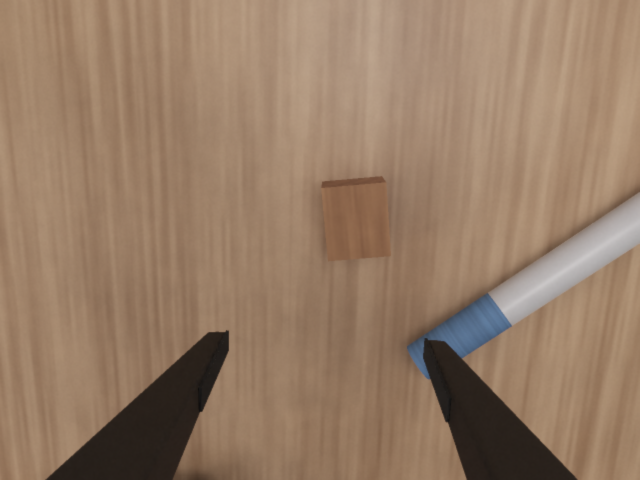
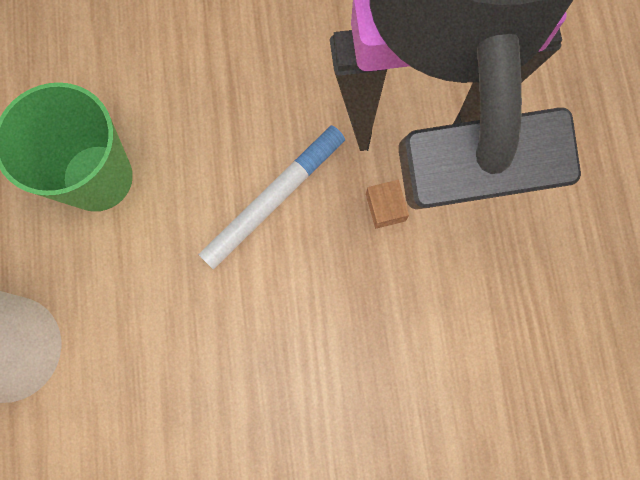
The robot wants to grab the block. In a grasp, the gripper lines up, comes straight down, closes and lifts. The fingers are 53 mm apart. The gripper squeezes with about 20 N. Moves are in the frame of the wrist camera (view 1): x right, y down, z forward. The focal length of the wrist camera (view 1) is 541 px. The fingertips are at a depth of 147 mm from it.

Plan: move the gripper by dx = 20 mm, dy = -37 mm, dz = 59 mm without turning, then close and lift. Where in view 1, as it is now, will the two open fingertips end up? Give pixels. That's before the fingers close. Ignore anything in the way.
[306, 214] and [445, 219]

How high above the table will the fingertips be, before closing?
13 mm

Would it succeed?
Yes

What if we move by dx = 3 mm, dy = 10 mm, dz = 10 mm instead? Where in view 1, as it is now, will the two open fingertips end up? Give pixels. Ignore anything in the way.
[246, 369] and [428, 377]

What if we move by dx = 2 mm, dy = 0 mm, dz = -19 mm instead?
[226, 354] and [449, 363]
